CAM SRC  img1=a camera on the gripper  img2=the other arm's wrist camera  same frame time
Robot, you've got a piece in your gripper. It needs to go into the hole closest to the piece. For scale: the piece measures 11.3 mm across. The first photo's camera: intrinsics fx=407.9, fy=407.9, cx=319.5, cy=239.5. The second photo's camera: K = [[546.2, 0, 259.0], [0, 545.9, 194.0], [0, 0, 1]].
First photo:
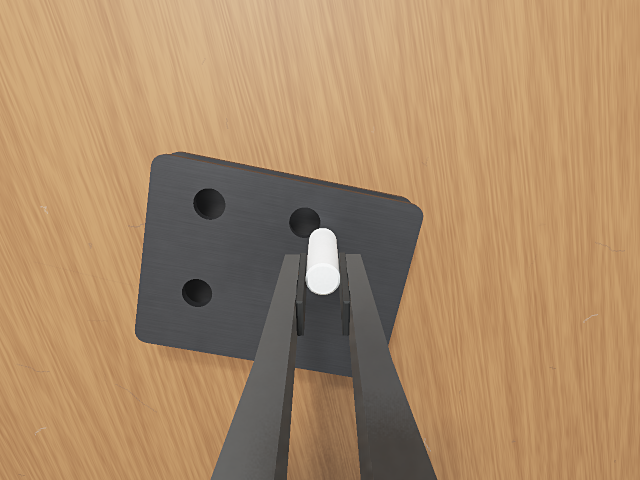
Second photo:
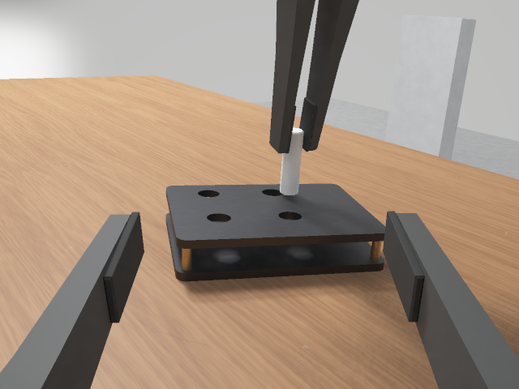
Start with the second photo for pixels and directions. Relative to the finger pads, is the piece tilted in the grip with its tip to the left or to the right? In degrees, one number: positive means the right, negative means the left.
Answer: 0
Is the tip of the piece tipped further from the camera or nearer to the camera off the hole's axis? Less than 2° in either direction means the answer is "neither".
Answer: further
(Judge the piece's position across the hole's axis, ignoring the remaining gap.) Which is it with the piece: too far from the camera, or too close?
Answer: Too close to the camera, 2.9 mm.
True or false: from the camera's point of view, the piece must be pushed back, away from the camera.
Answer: True
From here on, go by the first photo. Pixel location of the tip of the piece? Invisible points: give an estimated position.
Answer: (322, 240)
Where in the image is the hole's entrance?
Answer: (304, 222)
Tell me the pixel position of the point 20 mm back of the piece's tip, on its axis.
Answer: (322, 258)
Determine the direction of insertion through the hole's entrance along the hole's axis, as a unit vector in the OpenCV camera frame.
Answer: [-0.02, -0.26, 0.97]
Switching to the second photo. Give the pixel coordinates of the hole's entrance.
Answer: (272, 192)
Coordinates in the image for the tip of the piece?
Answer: (288, 192)
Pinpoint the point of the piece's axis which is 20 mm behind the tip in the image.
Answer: (291, 161)
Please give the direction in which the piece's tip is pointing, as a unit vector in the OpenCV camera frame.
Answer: [-0.06, 0.92, 0.39]
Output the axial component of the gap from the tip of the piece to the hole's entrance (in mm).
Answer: 1.7
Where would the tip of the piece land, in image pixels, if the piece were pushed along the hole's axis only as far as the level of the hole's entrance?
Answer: (288, 195)
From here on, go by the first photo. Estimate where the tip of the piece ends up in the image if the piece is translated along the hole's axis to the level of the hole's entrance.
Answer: (322, 239)
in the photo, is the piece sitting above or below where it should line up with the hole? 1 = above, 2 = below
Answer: 2
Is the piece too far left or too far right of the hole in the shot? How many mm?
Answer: Right, 7.4 mm
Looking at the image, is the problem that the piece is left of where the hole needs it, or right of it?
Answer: It's right of it.
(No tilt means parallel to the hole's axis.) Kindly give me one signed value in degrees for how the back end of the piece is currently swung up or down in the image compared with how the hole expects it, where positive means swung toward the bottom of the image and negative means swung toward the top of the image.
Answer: +4°
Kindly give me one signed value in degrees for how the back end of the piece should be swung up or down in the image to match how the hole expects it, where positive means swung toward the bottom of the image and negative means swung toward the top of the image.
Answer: -4°
